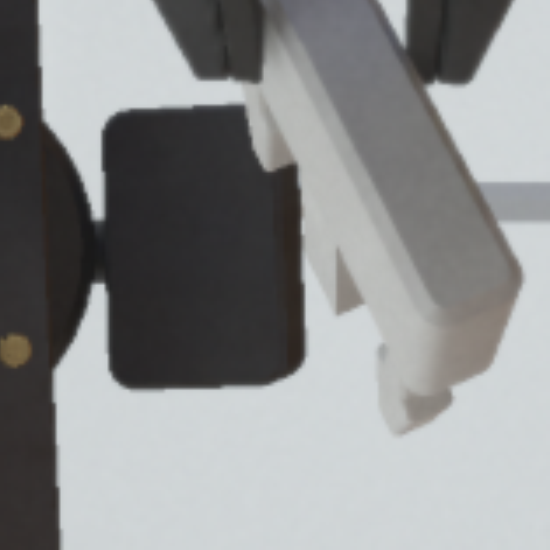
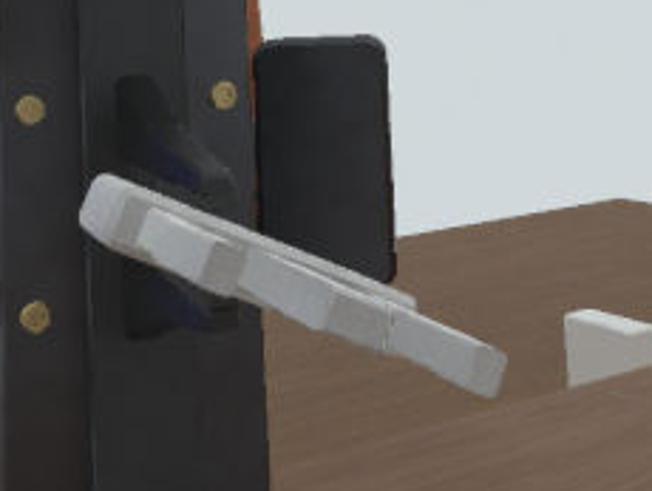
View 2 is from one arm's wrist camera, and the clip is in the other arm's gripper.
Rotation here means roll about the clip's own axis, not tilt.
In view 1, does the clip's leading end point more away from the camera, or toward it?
Away

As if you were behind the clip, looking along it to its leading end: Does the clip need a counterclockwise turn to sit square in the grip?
No
